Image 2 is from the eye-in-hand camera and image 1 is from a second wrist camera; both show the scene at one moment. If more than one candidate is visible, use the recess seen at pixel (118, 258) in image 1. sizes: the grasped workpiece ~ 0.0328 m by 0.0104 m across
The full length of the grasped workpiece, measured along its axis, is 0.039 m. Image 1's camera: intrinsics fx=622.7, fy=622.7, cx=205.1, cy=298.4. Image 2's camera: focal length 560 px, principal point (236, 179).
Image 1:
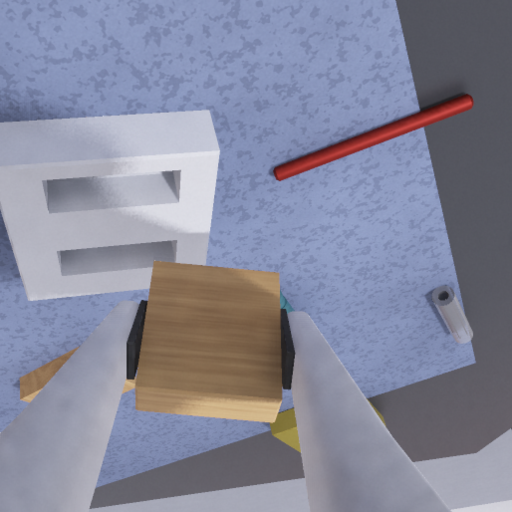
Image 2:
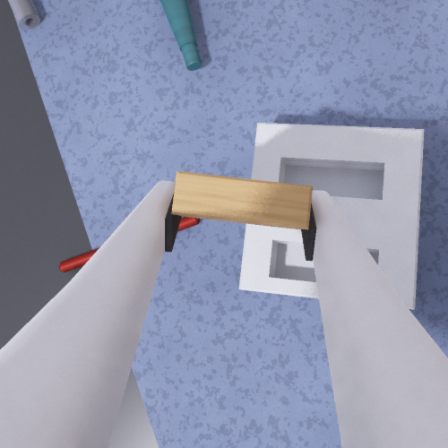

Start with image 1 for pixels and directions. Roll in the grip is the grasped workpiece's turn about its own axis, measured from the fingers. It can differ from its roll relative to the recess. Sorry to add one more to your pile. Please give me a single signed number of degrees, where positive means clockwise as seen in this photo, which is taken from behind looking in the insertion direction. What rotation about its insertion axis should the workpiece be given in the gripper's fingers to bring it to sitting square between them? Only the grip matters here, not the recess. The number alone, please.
-3
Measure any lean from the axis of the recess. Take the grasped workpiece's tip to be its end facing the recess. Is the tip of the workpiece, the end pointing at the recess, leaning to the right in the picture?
Yes
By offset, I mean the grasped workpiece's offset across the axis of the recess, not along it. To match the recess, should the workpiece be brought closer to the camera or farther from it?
Farther
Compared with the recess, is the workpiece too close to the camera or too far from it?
Too close
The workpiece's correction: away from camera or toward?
Away from the camera.
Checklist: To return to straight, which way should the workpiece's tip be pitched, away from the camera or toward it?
The tip should be pitched 8° toward the camera.
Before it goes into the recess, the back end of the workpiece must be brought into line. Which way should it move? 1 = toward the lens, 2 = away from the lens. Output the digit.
2
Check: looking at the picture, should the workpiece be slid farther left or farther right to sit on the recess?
Farther left
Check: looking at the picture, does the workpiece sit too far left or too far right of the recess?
Too far right
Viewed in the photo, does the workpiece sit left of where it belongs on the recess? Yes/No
No
